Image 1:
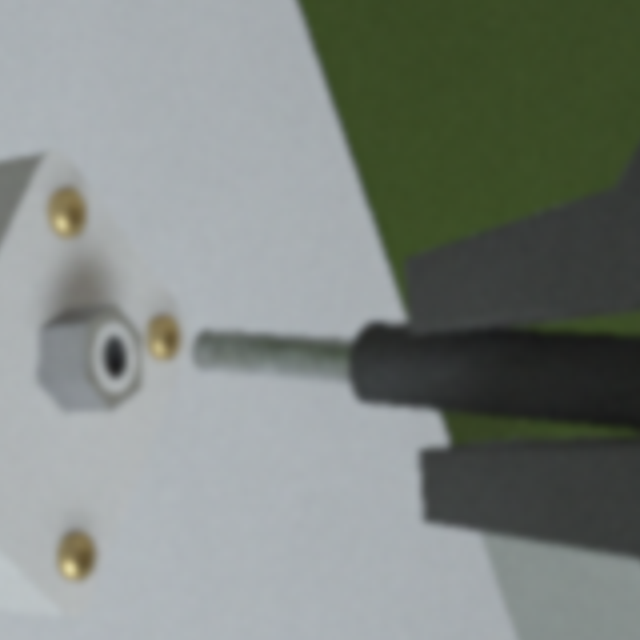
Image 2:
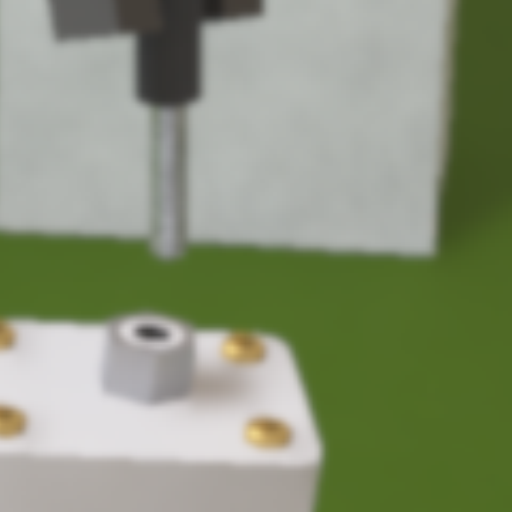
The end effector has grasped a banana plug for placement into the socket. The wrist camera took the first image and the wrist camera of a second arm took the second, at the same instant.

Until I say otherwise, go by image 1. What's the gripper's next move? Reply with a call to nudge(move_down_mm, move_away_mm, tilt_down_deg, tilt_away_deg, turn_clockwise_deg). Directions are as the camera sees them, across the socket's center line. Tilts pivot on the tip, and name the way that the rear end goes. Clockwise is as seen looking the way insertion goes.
nudge(0.3, -0.5, -6, 5, 0)
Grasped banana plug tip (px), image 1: (199, 349)
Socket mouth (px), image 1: (114, 357)
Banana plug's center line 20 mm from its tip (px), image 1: (392, 364)
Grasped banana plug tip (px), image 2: (169, 253)
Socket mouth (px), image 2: (152, 333)
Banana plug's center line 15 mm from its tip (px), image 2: (169, 122)
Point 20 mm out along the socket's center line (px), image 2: (177, 160)
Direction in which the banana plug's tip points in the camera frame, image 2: [-0.04, 0.97, 0.24]
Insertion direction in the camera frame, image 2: [-0.17, 0.96, 0.20]
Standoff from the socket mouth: 9 mm
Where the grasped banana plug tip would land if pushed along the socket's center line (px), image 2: (156, 334)
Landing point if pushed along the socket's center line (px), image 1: (117, 354)

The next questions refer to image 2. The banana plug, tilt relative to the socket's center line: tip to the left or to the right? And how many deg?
8° right

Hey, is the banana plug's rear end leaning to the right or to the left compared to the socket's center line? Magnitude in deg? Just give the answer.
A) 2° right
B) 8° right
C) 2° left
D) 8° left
D

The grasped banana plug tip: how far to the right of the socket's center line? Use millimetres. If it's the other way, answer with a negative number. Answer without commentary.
1

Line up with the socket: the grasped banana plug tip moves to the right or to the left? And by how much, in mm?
1 mm left
